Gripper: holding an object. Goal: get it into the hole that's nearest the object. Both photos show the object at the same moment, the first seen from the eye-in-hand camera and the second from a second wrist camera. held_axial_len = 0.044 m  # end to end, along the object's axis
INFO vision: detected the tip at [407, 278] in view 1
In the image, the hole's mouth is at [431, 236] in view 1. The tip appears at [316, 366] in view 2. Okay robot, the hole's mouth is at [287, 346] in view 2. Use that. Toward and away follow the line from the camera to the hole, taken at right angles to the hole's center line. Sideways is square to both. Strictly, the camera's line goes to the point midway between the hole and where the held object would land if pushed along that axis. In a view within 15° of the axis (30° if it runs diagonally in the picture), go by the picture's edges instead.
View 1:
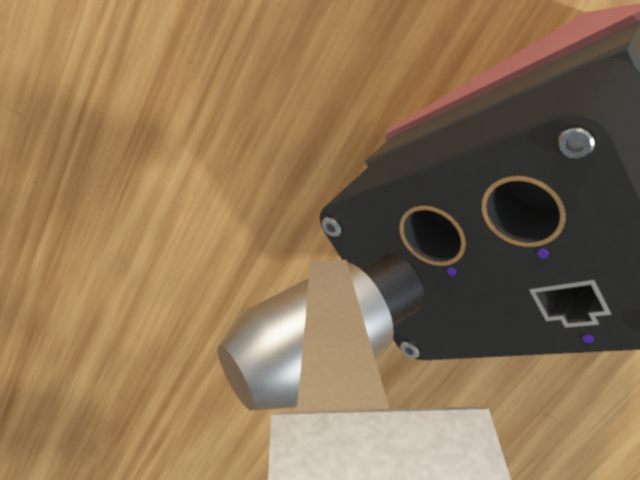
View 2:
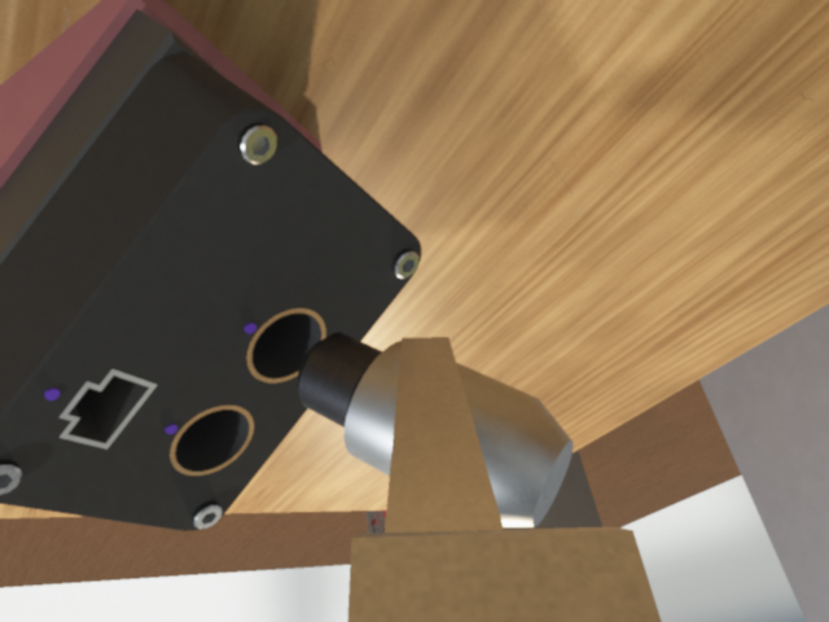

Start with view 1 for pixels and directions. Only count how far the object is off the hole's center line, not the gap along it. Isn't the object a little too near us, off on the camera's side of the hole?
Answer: No
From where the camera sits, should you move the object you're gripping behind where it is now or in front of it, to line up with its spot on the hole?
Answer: In front
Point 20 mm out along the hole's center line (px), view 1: [391, 287]
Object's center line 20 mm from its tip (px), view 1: [337, 319]
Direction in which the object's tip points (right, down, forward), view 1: [0.80, -0.38, 0.46]
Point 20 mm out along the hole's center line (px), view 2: [344, 410]
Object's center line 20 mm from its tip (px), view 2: [414, 414]
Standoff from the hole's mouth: 11.8 mm
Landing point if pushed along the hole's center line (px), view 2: [284, 330]
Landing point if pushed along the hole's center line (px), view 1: [429, 249]
